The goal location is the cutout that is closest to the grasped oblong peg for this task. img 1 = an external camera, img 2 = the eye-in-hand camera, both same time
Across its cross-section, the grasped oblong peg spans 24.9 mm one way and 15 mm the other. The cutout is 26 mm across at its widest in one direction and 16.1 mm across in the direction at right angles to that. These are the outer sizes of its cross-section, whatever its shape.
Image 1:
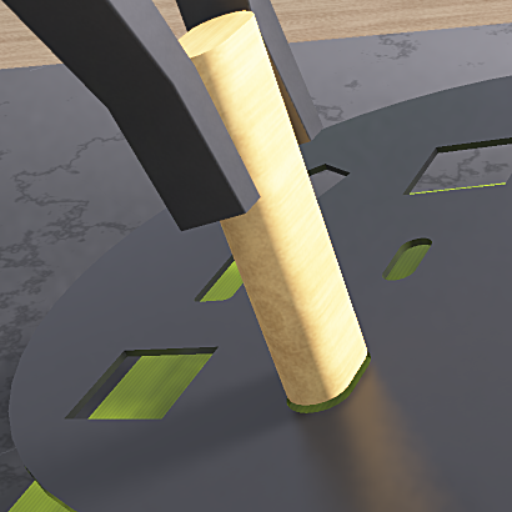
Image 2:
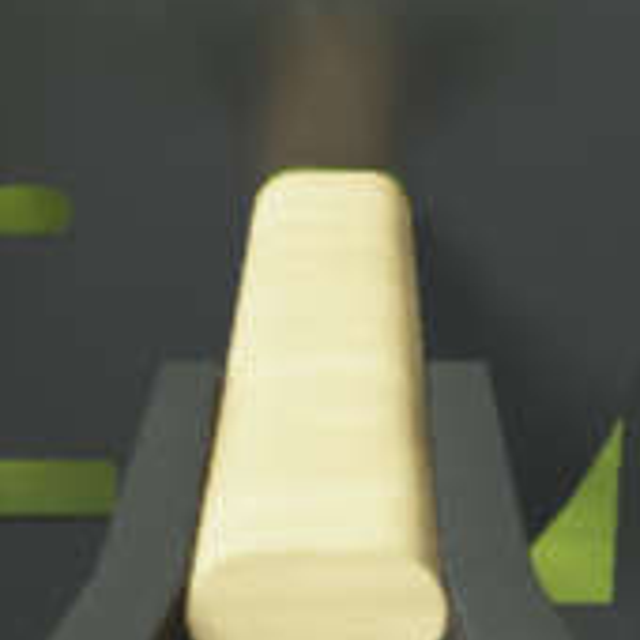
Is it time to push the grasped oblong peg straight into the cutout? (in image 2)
Yes. It's lined up and straight, so push it straight in.
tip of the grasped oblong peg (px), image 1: (327, 372)
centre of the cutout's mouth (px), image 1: (329, 378)
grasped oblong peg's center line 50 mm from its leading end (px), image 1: (256, 175)
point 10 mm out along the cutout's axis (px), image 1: (316, 342)
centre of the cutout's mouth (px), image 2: (333, 210)
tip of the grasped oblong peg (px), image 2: (332, 215)
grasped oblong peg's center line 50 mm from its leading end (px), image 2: (324, 413)
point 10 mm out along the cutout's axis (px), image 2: (332, 241)
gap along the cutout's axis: 2 mm
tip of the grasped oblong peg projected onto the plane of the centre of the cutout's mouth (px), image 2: (332, 210)
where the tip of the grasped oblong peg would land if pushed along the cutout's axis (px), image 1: (329, 378)
